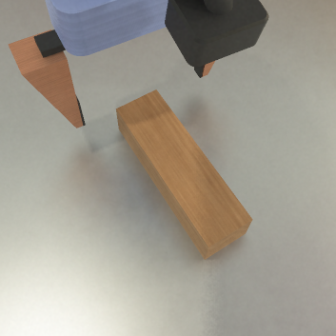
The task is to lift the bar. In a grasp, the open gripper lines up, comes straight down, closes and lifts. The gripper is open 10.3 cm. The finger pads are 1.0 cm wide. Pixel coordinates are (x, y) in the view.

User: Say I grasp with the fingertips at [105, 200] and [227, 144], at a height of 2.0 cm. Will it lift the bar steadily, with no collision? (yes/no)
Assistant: yes
